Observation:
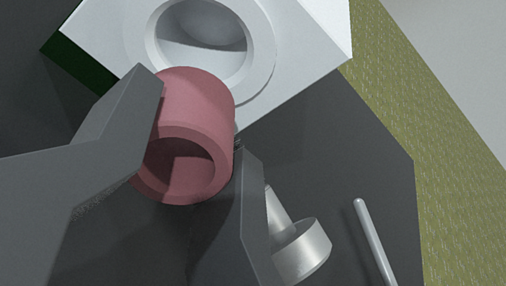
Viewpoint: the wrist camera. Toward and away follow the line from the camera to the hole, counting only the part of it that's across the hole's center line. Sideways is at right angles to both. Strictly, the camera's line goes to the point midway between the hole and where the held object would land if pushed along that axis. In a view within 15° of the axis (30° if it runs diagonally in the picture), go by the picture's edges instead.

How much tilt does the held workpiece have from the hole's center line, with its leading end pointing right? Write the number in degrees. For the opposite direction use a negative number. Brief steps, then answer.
Leading end at [187, 108]
20 mm back along its center line: [176, 161]
If it were straight, that would be at [166, 165]
The difference has a component of 8.1 px right
At about 4.68 px/mm, that's 8.1 / 4.68 = 1.7 mm
Its tail end leans asin(1.7 / 20) = 5° that way, so its leading end points left
=> -5

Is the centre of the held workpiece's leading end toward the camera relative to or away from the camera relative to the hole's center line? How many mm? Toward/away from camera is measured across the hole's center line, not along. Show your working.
Leading end at [187, 108], hole at [198, 48]
Gap along the axis ≈ 16.0 mm
Pushed straight in, it lands at [199, 72]
Its miss has a component of 22.0 px away from the camera
Scale that way ≈ 3.08 px/mm
Offset = 22.0 / 3.08 = 7.1 mm
=> 7.1 mm away

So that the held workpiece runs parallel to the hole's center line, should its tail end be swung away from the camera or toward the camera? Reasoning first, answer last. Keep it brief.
Leading end at [187, 108]
20 mm back along its center line: [176, 161]
If it were straight, that would be at [166, 165]
The difference has a component of 6.4 px toward the camera
At about 3.12 px/mm, that's 6.4 / 3.12 = 2.1 mm
Its tail end leans asin(2.1 / 20) = 6° that way, so its leading end points away from the camera
=> Away
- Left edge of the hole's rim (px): [153, 30]
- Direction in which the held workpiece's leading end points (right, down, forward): [0.00, -0.63, 0.78]
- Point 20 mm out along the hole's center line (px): [181, 93]
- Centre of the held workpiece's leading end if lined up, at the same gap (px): [185, 83]
